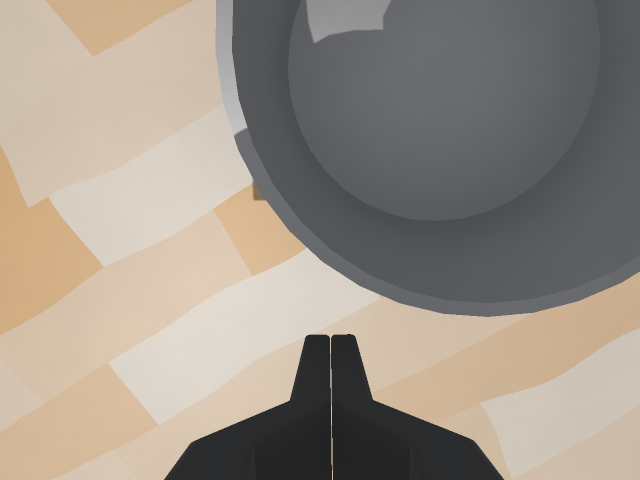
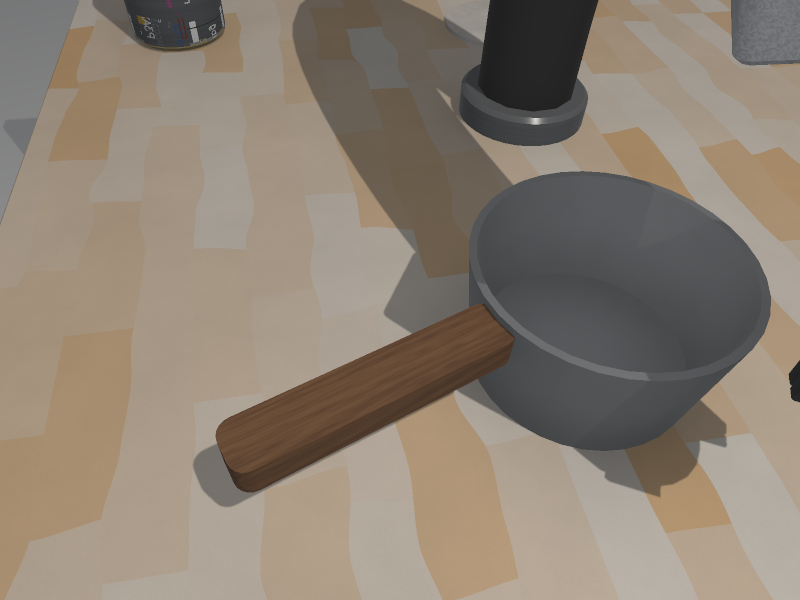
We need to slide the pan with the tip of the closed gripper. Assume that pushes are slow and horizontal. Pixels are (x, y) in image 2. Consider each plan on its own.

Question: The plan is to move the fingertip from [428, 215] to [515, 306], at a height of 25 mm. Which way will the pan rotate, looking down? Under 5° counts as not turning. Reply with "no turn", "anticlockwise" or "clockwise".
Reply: anticlockwise

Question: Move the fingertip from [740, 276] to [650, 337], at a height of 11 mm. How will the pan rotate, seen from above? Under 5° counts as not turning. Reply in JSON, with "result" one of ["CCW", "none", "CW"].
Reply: {"result": "CW"}
